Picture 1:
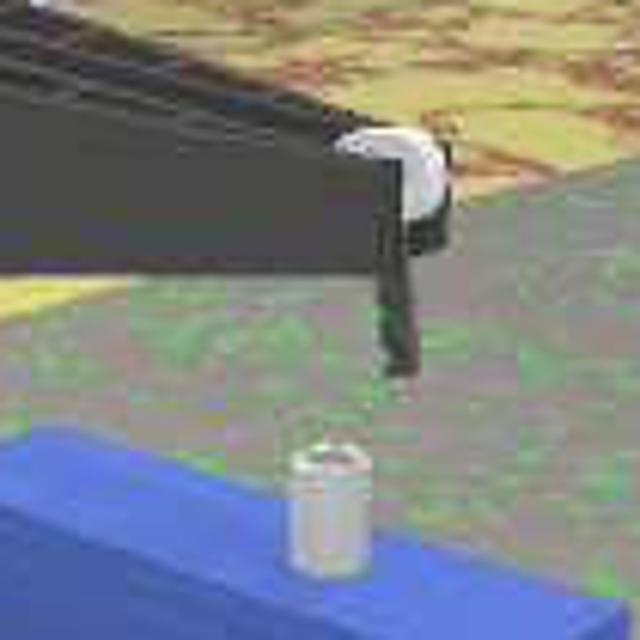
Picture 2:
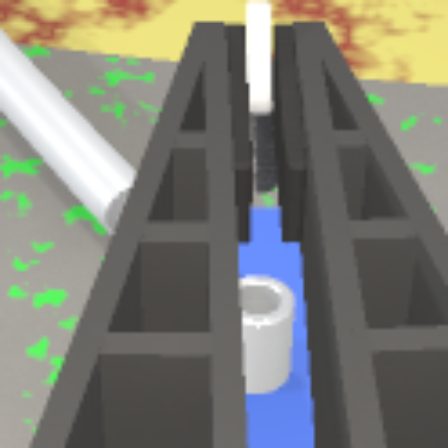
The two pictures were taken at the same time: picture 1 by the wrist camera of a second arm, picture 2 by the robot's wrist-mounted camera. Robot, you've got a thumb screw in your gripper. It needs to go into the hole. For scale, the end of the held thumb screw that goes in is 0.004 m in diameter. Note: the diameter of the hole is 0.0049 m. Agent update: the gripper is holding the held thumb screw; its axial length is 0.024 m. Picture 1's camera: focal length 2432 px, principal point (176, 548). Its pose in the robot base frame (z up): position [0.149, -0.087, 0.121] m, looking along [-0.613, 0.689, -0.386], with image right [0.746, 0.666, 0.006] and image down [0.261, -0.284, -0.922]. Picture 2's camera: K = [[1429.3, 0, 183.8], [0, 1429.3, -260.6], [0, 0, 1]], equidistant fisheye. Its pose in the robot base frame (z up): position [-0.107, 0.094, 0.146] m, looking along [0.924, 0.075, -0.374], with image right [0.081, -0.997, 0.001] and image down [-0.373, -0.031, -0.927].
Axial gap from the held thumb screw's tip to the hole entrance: 10.4 mm
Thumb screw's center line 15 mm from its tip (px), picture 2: (260, 86)
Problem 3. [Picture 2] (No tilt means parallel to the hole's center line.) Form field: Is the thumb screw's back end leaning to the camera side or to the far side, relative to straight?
The back end leans 10° to the camera side.
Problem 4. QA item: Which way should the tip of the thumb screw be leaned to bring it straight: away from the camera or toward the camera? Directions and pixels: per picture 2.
The tip should be leaned 10° toward the camera.
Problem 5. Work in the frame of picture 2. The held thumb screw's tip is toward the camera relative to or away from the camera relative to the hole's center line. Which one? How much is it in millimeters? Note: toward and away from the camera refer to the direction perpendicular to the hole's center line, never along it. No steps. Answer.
8.1 mm away
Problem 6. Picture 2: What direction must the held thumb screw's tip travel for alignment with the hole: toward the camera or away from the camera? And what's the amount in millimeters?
8.1 mm toward
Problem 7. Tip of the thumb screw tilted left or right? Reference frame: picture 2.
Right
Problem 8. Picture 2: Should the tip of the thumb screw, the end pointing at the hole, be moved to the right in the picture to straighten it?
No
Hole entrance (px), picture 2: (258, 298)
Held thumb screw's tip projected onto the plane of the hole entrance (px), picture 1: (397, 473)
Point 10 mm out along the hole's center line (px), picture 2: (261, 231)
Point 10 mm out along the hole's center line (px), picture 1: (335, 360)
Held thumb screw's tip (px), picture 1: (401, 374)
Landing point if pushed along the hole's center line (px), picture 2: (259, 249)
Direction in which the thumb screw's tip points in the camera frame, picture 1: [0.10, 0.96, 0.25]
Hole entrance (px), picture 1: (331, 454)
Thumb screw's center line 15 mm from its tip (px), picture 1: (389, 220)
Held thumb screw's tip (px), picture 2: (262, 180)
